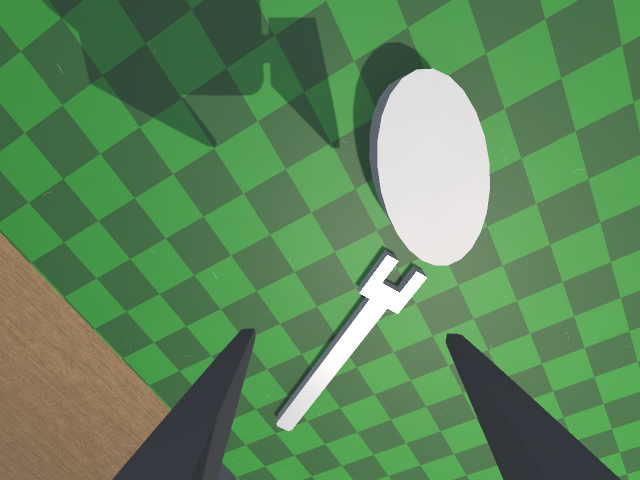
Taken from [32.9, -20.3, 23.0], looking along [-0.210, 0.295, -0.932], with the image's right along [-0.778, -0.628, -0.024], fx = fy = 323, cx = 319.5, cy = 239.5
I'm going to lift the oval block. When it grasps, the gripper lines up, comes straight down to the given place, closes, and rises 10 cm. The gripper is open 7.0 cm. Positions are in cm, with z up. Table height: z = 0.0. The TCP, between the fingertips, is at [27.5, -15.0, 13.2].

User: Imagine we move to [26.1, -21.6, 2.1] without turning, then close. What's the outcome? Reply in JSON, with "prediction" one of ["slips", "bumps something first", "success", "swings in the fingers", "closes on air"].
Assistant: {"prediction": "success"}

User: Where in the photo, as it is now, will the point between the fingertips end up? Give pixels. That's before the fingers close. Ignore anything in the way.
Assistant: [423, 171]

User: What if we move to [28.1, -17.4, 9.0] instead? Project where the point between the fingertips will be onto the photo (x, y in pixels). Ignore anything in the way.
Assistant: [369, 238]

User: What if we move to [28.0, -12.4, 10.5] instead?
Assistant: [301, 328]

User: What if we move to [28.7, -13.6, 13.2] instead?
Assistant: [302, 342]
